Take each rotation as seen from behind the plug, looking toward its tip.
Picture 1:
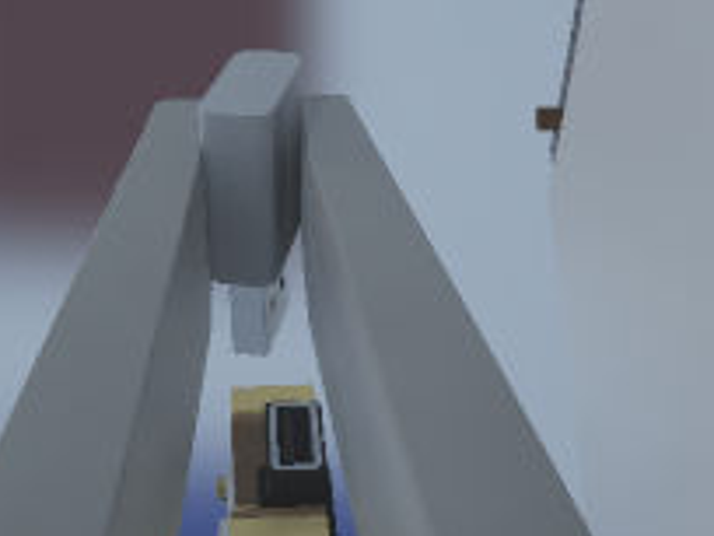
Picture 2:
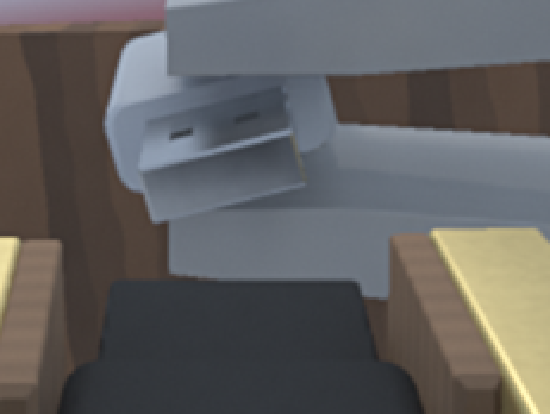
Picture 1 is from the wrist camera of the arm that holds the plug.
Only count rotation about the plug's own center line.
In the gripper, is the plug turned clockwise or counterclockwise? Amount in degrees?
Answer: clockwise, 14.8 degrees
